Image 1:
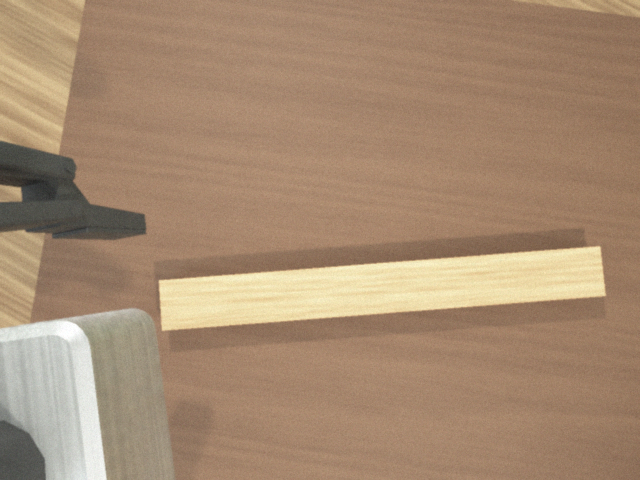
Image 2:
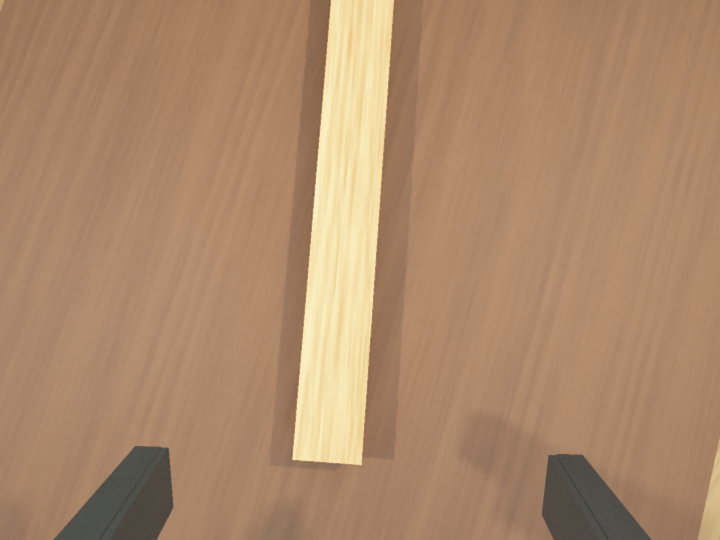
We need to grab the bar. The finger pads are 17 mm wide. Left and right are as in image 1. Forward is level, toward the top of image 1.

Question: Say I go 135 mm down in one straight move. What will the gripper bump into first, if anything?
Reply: The table
